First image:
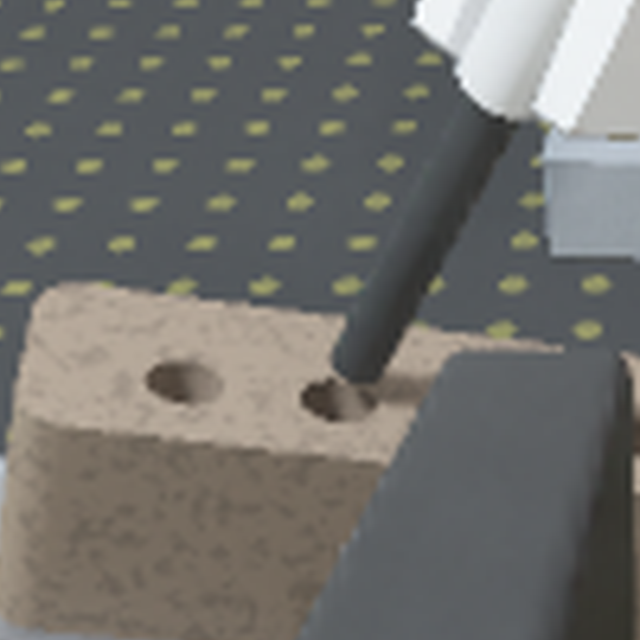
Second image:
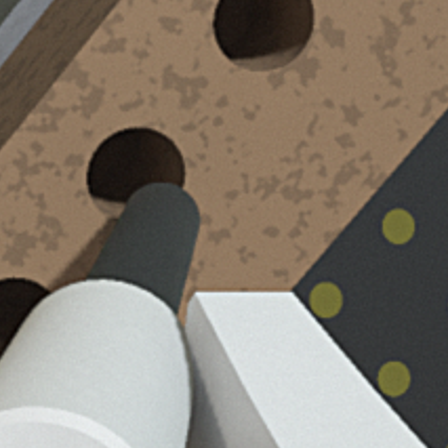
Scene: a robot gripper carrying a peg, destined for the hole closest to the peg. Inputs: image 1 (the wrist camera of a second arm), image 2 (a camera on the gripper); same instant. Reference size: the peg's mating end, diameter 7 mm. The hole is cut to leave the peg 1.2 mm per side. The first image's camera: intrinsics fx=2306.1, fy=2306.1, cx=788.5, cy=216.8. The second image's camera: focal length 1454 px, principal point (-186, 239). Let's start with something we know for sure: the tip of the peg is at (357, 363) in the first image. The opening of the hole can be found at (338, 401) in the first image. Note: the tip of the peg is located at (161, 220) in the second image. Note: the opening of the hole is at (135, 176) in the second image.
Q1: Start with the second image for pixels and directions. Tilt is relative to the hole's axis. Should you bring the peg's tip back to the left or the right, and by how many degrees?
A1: The left, 17°

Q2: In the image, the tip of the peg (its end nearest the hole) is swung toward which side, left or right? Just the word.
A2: right

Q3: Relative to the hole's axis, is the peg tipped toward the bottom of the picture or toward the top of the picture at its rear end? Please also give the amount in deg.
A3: Up, 1°

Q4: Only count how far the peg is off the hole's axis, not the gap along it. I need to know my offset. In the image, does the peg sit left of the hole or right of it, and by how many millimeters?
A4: Right of it, 1.8 mm

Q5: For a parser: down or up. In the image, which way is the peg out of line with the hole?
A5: down

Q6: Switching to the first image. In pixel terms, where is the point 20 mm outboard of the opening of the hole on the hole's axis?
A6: (366, 260)

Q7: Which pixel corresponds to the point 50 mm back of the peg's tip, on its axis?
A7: (511, 71)

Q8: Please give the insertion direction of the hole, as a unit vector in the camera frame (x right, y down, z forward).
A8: [-0.25, 0.85, 0.45]

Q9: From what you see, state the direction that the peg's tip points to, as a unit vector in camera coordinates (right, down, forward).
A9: [-0.45, 0.67, 0.59]

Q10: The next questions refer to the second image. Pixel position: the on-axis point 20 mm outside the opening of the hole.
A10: (189, 219)

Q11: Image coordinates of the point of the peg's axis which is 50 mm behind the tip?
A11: (100, 377)

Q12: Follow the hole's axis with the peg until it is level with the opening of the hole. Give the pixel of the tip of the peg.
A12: (152, 212)

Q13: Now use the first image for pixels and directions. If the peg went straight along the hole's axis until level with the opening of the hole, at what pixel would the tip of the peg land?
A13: (352, 386)

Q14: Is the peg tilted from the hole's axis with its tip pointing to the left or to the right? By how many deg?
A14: Left, 11°
